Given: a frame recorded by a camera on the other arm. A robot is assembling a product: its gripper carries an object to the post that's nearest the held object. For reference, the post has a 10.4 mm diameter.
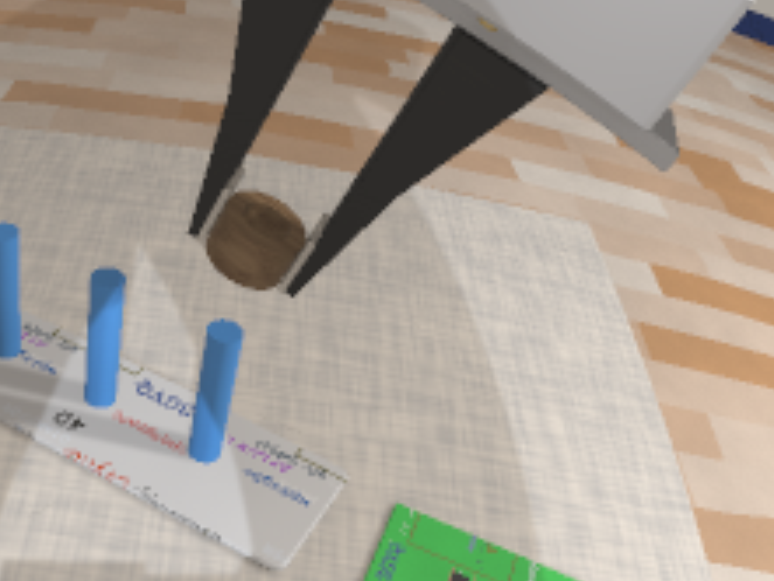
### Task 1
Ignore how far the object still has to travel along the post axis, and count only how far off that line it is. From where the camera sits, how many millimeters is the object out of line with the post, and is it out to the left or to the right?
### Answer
1.7 mm, to the right

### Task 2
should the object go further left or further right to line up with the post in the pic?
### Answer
further left

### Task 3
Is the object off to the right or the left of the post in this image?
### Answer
The right

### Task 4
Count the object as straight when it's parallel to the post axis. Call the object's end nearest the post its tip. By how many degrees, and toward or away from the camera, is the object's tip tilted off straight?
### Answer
6 degrees, away from the camera.

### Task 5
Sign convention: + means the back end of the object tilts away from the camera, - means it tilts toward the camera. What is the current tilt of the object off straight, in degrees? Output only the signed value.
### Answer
-6

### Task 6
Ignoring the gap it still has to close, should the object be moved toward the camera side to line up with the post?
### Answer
Yes

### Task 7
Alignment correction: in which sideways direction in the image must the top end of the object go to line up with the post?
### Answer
Left

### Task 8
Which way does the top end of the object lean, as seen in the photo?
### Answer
Right

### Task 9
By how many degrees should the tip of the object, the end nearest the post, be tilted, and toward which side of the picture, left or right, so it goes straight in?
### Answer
17° to the right
